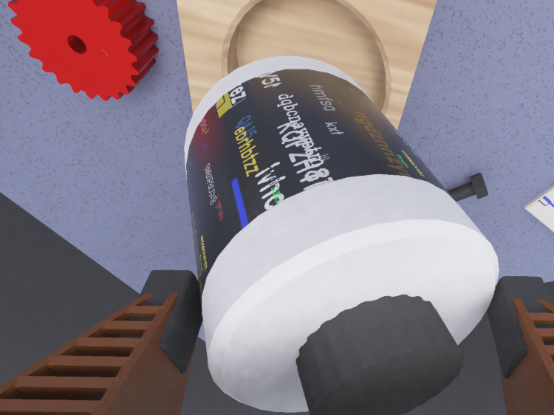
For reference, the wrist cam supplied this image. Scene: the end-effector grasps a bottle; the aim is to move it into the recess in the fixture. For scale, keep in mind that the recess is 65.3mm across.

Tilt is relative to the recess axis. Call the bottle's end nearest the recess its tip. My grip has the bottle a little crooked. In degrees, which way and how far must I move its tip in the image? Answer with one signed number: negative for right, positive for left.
-19°
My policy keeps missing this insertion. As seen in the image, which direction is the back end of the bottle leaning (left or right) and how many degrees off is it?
Right, 19 degrees
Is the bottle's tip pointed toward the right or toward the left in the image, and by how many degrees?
Toward the left, 19°
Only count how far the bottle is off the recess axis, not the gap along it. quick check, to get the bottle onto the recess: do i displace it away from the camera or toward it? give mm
toward the camera, 2 mm
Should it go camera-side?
Yes.
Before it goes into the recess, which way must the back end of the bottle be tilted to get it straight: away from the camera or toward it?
The back end must be tilted 7° away from the camera.
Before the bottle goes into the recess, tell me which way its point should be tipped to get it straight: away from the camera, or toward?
Toward
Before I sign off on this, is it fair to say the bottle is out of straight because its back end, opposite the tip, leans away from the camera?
No
